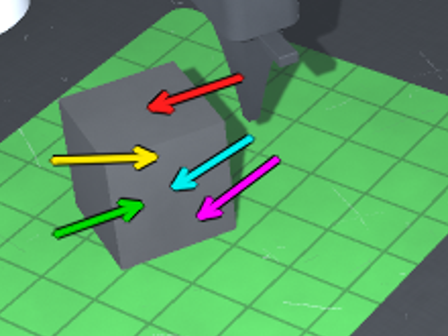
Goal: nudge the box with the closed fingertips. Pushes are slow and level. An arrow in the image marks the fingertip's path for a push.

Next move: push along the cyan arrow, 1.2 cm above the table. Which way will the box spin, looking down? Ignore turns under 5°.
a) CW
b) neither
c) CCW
b
